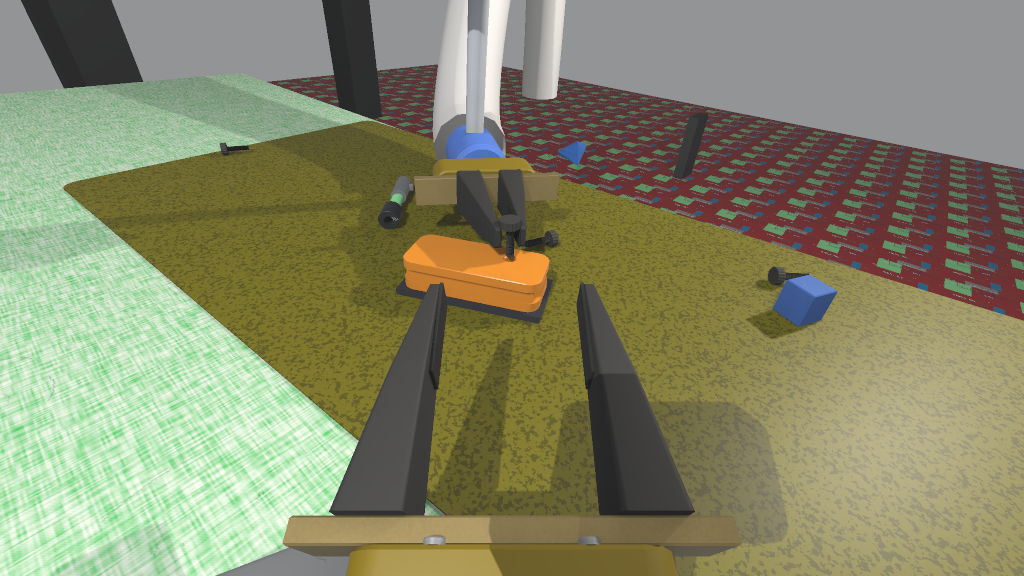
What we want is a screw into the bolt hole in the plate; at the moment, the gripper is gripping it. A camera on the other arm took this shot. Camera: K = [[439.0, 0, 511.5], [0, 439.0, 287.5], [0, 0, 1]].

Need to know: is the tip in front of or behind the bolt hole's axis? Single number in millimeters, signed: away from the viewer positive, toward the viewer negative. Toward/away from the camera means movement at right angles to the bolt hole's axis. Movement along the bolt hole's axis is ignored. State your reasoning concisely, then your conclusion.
Tip at [509, 255], bolt hole at [509, 258]
Gap along the axis ≈ 2.0 mm
Pushed straight in, it lands at [509, 258]
Its miss has a component of 0.1 px away from the viewer
Scale that way ≈ 0.87 px/mm
Offset = 0.1 / 0.87 = 0.1 mm
=> 0.1
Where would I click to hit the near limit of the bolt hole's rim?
[509, 261]
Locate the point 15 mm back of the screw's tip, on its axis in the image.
[510, 233]
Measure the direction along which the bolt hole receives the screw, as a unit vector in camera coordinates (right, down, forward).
[-0.05, 0.82, 0.57]
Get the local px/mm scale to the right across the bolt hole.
1.7
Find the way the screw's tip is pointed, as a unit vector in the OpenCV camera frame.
[-0.01, 0.81, 0.59]
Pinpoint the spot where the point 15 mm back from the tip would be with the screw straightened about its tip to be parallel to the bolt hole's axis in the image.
[511, 232]
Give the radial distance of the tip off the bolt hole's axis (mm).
0.1
